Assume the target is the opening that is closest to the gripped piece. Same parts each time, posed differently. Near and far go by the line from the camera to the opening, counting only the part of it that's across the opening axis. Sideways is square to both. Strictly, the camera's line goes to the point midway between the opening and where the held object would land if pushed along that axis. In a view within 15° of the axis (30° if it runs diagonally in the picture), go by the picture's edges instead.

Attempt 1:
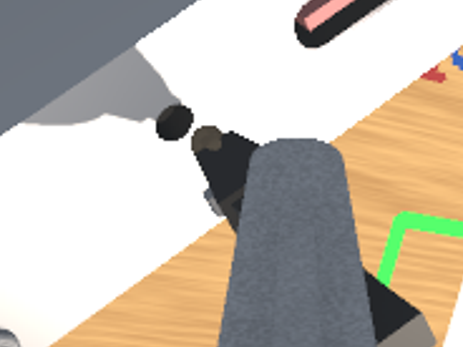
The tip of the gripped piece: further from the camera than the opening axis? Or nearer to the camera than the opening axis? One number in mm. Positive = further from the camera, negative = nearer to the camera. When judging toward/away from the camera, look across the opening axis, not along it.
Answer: 1.8

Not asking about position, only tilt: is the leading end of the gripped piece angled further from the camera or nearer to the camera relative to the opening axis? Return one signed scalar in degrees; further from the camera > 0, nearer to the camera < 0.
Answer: 5

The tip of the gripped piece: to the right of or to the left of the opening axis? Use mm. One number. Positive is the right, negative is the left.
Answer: 1.3

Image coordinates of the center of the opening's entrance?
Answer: x=174, y=123

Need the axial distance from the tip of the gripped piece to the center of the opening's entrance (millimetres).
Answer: 3.8 mm

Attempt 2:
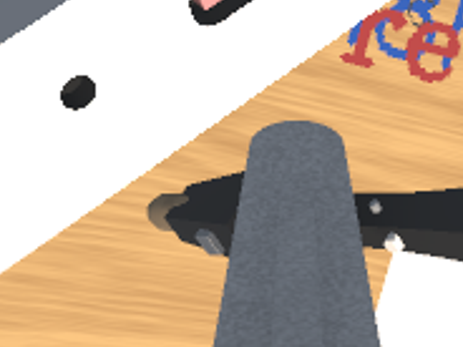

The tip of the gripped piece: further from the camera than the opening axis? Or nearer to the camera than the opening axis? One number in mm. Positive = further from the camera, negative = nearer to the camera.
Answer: 0.7

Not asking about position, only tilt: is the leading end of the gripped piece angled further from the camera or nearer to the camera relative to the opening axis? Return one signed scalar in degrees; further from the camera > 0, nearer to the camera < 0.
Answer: 9

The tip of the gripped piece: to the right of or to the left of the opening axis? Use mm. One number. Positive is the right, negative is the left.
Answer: -2.5

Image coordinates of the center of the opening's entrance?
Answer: x=78, y=92

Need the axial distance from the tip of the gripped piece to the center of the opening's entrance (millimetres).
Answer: 30.1 mm

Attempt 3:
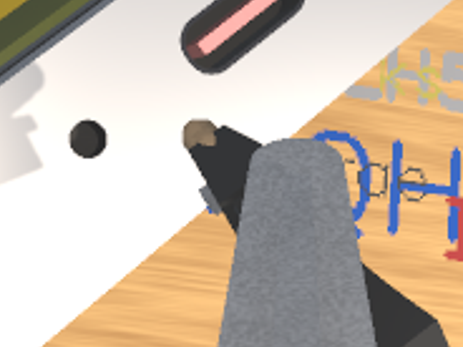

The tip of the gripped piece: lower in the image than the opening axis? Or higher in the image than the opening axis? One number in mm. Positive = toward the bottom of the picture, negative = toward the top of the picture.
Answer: -0.3

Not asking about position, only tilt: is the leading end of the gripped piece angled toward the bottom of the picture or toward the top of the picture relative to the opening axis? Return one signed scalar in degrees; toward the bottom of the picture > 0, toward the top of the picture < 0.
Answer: -29

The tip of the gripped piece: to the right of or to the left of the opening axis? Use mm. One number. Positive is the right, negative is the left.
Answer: 7.6

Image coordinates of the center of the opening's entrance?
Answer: x=88, y=139

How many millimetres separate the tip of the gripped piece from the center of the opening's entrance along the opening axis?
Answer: Can't tell exactly when looking along the axis: probably 22 to 42 mm. A side view would settle it.

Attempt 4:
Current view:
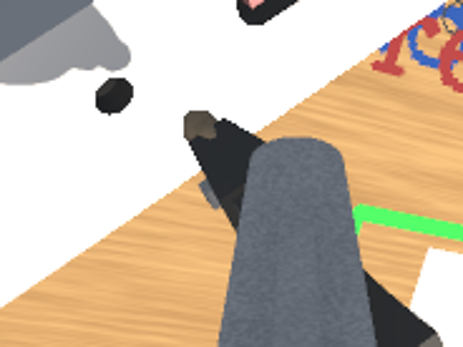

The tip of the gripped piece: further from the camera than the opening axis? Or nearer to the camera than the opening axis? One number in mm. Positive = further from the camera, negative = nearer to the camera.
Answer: 3.8

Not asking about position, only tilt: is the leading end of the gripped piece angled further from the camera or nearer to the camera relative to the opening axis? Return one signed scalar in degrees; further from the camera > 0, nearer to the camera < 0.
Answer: -3

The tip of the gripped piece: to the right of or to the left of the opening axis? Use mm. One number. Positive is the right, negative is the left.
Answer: 5.2

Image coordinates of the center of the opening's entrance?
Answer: x=114, y=95

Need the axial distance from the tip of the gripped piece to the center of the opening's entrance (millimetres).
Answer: 10.1 mm

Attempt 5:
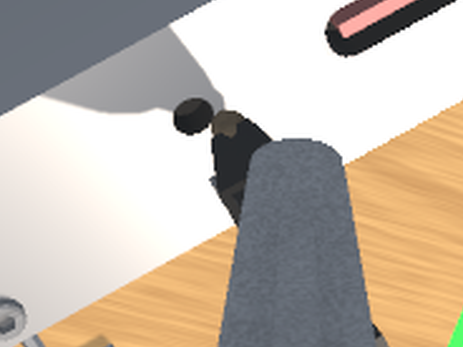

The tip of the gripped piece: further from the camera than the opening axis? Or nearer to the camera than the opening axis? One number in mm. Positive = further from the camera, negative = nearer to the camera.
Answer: 1.5

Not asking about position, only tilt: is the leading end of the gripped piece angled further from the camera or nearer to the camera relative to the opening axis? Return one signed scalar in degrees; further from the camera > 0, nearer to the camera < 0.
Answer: 0

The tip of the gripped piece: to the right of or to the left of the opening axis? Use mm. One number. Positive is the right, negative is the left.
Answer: 3.4

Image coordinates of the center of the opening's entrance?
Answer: x=193, y=116

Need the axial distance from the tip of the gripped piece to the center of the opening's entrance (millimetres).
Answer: 1.7 mm

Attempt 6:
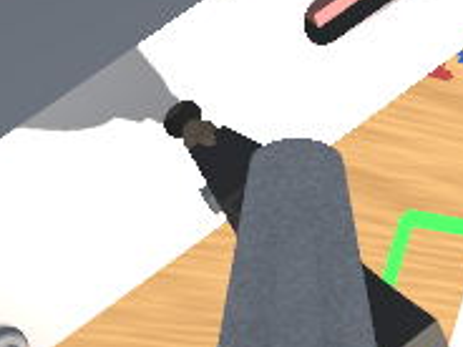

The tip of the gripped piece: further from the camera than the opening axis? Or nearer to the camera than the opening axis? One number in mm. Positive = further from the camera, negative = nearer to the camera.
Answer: 0.0

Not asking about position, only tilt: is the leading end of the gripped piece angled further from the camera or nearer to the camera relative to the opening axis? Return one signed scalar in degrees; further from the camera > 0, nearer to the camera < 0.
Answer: 0

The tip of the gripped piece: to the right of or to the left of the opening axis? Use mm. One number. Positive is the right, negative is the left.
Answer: 0.0

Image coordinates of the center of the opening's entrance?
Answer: x=183, y=119

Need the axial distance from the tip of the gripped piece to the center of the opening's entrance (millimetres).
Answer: 2.9 mm
